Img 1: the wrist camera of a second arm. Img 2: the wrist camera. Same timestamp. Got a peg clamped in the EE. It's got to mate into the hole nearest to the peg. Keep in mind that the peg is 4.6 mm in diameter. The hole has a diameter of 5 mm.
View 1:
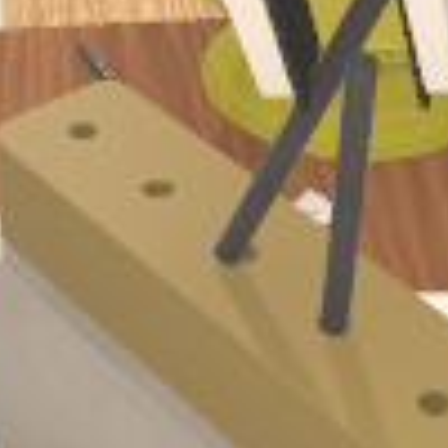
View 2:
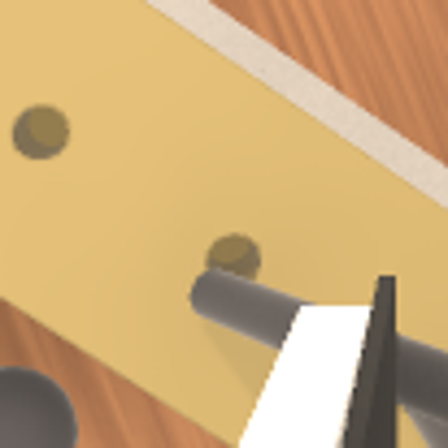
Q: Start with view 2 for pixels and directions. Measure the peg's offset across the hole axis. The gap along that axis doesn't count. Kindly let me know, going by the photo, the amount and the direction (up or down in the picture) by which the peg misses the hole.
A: Down, 3 mm
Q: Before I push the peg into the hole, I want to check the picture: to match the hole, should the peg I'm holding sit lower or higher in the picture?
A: higher
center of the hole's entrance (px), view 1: (242, 252)
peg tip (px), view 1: (226, 255)
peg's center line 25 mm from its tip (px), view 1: (287, 148)
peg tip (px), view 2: (212, 293)
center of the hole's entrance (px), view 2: (234, 262)
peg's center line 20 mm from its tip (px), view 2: (305, 331)
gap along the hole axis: 1 mm
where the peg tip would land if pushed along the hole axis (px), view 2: (212, 292)
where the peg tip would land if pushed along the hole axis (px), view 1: (226, 259)
